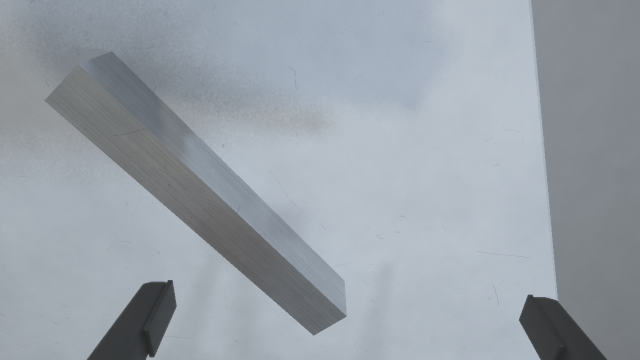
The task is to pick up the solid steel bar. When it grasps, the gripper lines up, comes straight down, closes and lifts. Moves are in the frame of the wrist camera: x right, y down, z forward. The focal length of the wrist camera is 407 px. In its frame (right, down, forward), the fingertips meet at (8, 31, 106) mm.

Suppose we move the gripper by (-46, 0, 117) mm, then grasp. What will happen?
It swings in the fingers, since they grip too far from its center of mass.

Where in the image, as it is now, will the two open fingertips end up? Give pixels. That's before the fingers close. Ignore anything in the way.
(166, 234) and (332, 241)

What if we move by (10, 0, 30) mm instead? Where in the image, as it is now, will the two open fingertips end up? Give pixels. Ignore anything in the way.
(237, 268) and (508, 279)

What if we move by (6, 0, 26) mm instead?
(222, 270) and (501, 281)
